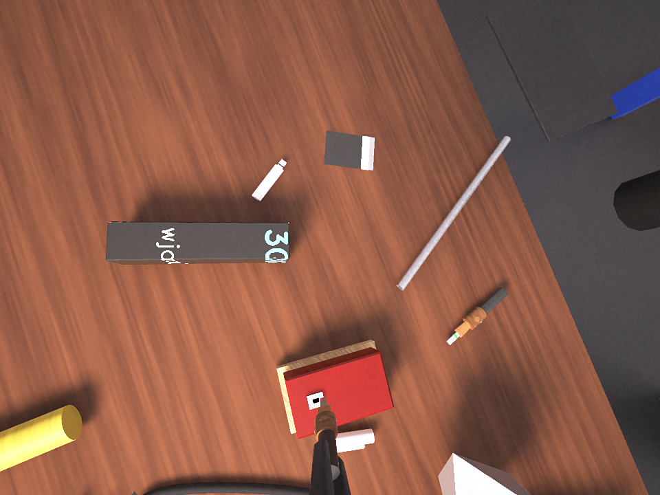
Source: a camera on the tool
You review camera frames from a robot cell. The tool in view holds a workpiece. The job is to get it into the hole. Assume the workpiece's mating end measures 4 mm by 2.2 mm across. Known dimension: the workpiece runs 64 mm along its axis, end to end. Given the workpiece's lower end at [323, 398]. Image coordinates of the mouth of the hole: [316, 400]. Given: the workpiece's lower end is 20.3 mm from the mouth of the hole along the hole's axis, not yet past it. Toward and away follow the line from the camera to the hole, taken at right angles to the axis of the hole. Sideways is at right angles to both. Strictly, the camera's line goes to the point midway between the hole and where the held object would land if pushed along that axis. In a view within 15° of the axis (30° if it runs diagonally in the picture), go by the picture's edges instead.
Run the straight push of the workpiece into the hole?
No. Swing the workpiece's rear end 11° right and 5° toward the camera, pivoting on its tip. Twist it 3° clockwise, as seen from its rear end. Shift the workpiece 4.3 mm left and 4.8 mm away from the camera. Then guide it straight in.
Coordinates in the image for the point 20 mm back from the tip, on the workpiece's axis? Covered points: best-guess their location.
[325, 416]
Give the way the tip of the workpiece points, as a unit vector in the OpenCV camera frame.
[-0.05, -0.03, 1.00]
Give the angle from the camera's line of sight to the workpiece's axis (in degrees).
25
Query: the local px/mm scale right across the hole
1.7
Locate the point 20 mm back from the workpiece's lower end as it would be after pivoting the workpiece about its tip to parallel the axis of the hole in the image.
[330, 409]
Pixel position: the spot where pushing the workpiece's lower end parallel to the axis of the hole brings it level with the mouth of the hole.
[318, 389]
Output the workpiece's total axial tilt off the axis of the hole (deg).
12
